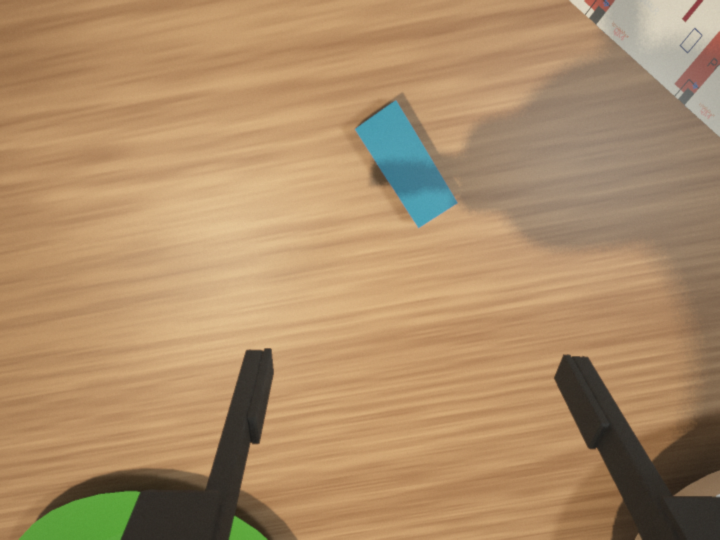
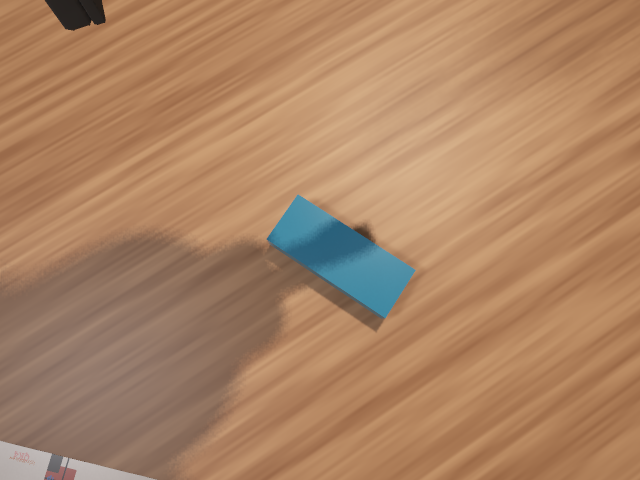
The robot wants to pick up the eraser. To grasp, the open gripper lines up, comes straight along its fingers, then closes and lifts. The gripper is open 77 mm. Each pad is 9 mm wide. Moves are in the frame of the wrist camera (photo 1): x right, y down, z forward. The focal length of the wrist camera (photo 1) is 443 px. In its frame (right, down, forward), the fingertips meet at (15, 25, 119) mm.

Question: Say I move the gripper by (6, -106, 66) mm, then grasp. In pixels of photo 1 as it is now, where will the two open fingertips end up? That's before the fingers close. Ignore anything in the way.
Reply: (319, 73) and (502, 80)

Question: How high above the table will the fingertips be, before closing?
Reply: 14 mm

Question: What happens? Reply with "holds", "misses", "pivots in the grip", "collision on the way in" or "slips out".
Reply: misses
